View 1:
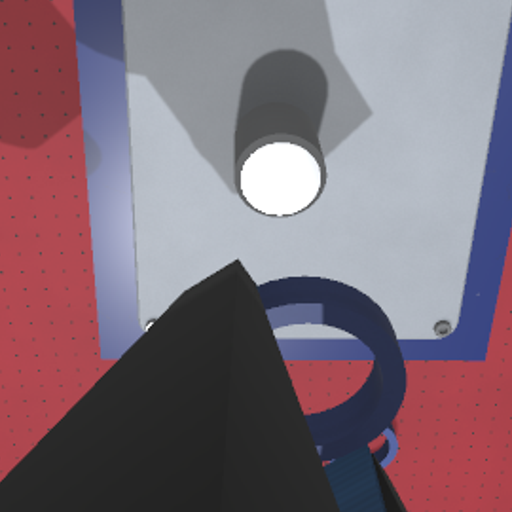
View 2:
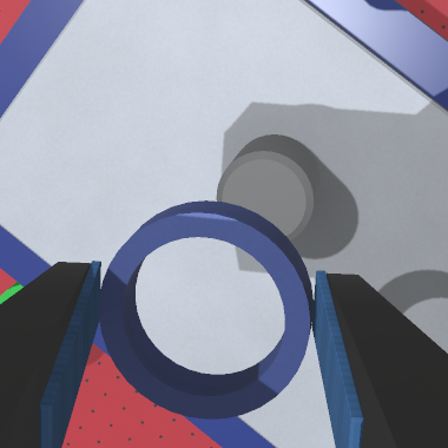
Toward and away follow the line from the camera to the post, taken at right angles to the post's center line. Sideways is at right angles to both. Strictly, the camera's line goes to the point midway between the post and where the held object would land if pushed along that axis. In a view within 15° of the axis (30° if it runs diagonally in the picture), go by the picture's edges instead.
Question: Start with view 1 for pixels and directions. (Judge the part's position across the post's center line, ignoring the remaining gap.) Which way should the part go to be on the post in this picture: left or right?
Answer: right
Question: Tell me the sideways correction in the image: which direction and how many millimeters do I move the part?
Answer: Right, 0.9 mm
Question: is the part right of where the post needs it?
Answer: no
